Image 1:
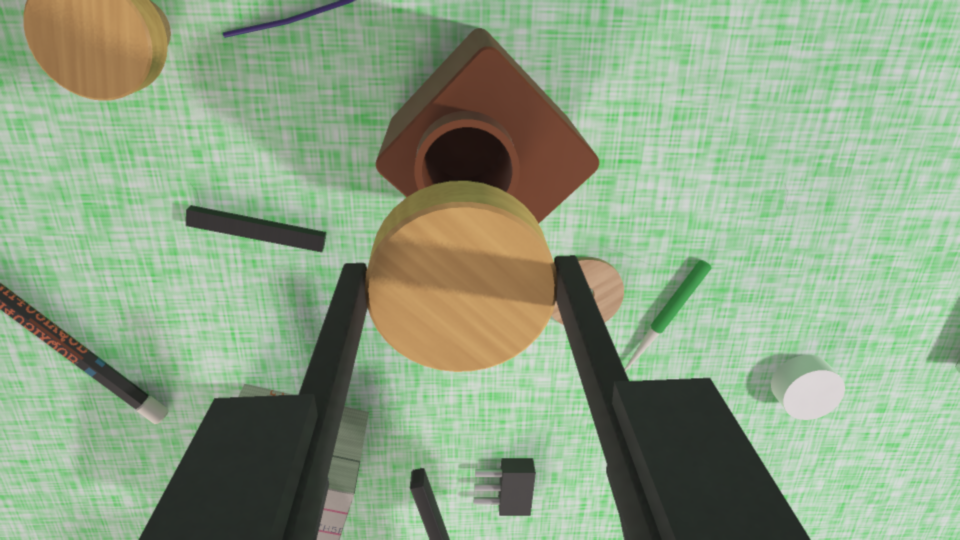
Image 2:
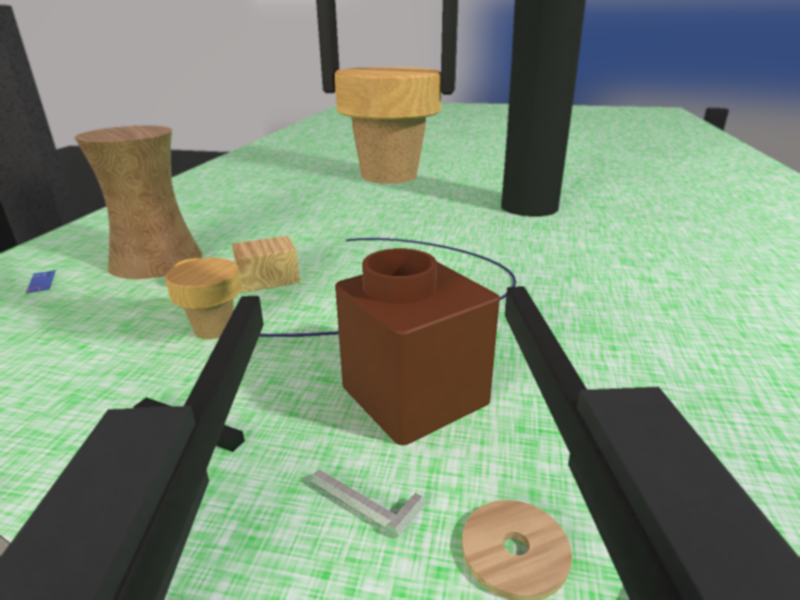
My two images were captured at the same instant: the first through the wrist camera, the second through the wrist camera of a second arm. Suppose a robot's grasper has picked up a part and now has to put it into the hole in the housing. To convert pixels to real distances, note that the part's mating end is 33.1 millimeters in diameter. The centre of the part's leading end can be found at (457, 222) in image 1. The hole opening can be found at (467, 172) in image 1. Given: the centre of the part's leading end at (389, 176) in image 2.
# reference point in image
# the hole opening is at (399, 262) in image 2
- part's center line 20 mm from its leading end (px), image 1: (459, 249)
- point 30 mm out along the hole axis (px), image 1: (469, 200)
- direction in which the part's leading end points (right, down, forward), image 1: [-0.06, -0.44, 0.89]
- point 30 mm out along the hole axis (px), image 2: (399, 206)
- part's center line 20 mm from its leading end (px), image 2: (388, 132)
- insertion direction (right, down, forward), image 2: [0.01, 0.88, 0.47]
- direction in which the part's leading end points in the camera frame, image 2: [0.00, 0.88, 0.47]
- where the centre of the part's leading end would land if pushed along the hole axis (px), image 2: (390, 263)
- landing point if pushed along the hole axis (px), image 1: (455, 176)
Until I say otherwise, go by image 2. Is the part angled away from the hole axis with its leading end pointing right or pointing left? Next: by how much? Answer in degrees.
1° left
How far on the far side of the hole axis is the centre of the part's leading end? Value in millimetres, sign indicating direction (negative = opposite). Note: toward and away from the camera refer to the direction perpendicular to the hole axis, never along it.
-1
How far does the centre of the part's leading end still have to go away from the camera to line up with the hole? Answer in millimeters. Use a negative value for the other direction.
1
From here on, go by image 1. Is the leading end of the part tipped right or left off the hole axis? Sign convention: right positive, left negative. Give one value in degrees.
-1
